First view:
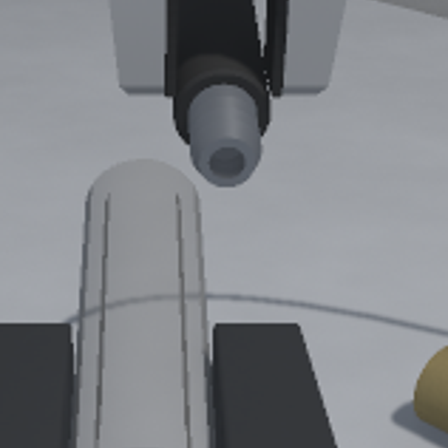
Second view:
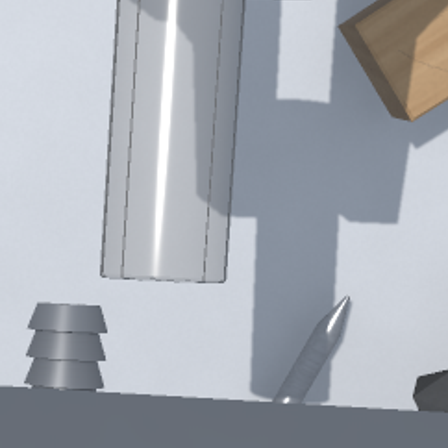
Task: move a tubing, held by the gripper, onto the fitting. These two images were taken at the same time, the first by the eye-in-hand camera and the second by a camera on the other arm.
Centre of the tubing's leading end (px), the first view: (142, 208)
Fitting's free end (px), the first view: (227, 163)
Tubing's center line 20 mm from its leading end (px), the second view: (173, 113)
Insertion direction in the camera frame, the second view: [-0.05, 1.00, 0.07]

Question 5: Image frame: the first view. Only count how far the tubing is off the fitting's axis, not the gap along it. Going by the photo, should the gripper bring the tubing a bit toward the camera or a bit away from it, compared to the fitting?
A bit toward the camera, 4.1 mm.

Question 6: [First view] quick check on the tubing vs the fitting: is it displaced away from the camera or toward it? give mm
away from the camera, 4.1 mm
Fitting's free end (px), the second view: (68, 304)

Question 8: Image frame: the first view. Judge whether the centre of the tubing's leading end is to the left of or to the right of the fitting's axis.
Left

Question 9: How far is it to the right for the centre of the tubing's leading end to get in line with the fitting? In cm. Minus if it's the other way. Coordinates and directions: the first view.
1.13
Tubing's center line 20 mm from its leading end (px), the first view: (142, 297)
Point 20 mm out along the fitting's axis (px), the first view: (235, 247)
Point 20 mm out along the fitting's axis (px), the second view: (79, 133)
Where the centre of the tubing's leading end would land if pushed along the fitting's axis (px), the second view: (160, 308)
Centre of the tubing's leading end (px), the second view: (162, 280)
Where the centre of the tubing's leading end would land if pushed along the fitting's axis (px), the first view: (142, 194)

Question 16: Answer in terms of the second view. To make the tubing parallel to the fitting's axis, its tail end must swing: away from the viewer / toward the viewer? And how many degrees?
0°
